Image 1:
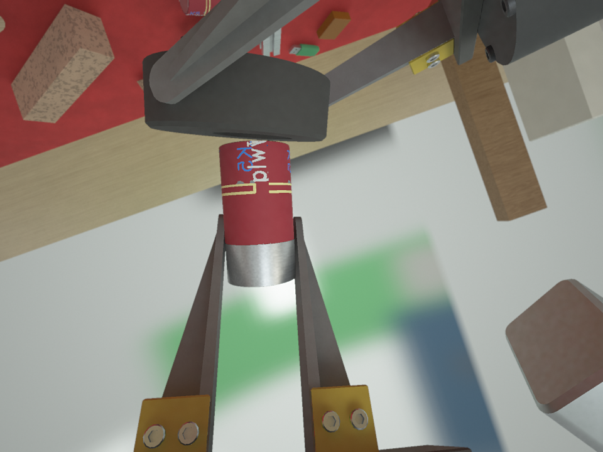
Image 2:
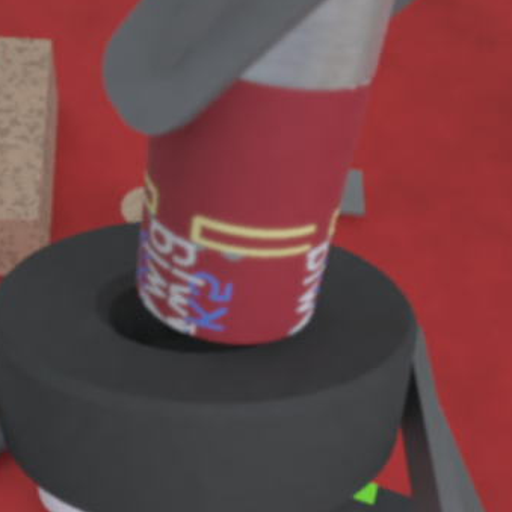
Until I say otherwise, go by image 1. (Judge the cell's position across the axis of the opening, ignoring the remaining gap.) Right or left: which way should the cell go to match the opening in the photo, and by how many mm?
Left, 1 mm
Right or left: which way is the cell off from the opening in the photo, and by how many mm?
Right, 1 mm
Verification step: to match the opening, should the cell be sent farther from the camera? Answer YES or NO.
YES
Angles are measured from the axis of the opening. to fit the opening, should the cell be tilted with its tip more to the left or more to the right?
right
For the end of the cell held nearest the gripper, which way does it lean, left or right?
right
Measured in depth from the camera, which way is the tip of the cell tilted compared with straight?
Away from the camera
